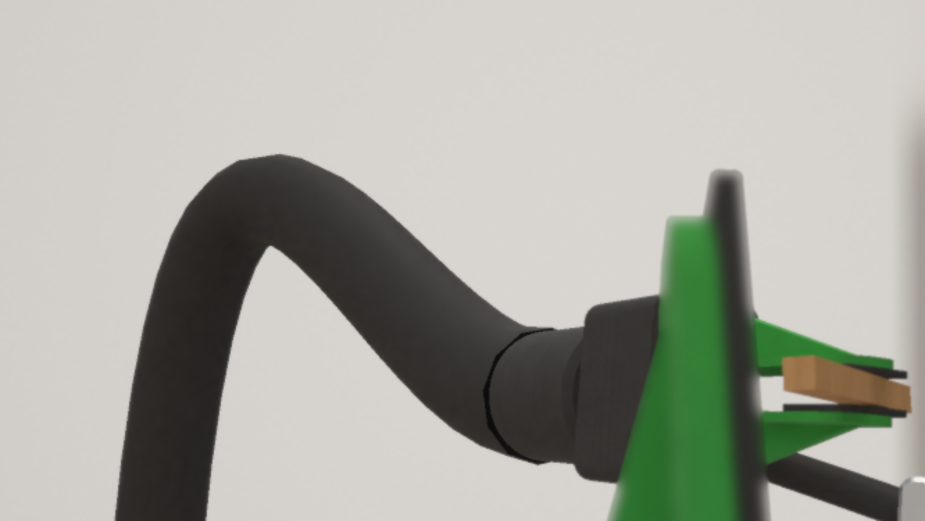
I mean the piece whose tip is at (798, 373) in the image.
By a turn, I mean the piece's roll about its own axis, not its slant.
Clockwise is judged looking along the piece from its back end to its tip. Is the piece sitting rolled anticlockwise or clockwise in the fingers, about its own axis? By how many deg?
Clockwise, 5°
